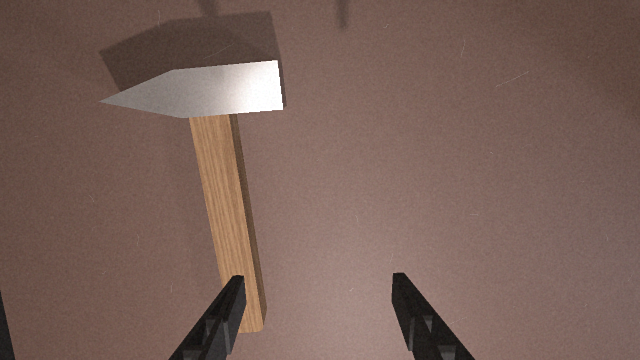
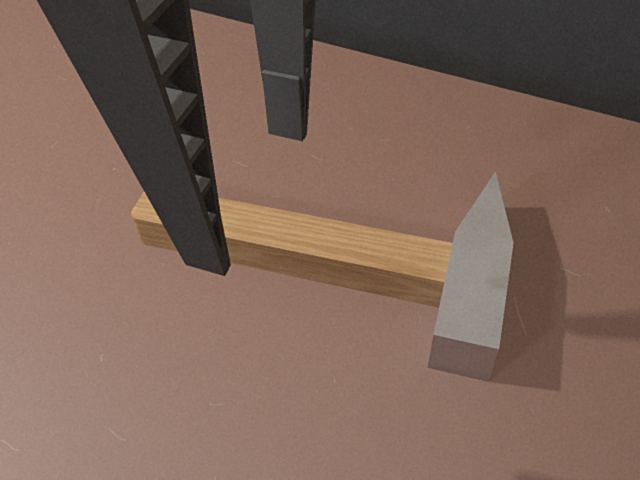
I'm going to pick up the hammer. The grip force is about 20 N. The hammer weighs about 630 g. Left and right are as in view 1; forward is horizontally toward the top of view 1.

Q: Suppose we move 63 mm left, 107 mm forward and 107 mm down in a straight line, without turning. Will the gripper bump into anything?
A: Yes.
